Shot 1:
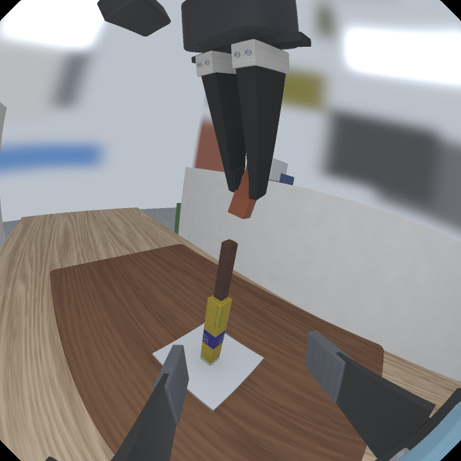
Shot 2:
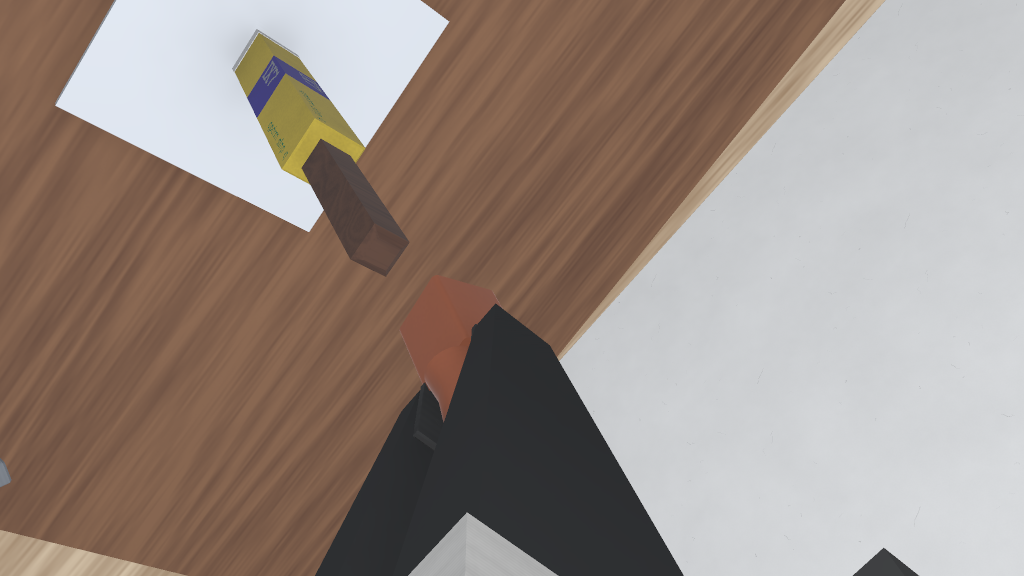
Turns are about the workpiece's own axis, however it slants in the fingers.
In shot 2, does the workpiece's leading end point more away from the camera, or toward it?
away
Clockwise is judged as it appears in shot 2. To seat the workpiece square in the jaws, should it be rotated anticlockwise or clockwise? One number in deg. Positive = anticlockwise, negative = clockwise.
-11
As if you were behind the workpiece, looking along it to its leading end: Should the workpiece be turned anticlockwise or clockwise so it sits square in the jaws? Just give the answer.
clockwise
